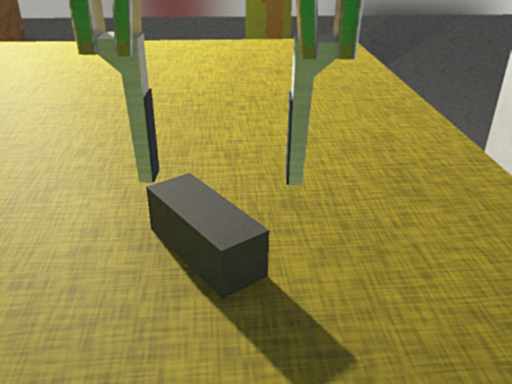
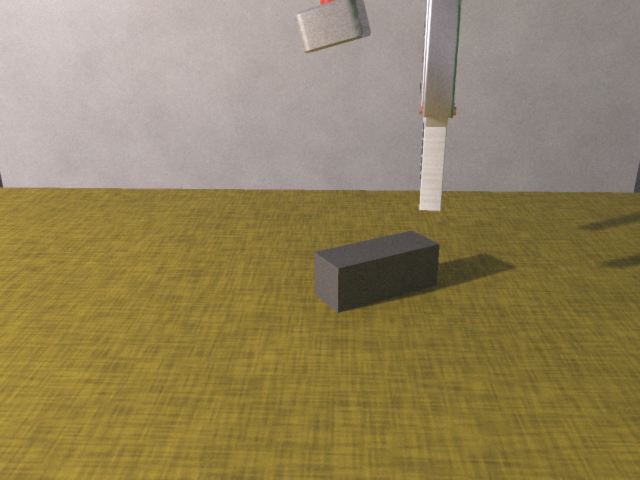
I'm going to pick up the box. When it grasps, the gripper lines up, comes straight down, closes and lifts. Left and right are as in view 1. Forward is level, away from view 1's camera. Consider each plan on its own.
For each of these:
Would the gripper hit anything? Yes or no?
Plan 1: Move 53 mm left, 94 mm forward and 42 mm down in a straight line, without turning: No
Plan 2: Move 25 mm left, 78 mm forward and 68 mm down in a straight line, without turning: Yes
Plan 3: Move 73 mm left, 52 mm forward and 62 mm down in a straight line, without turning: Yes
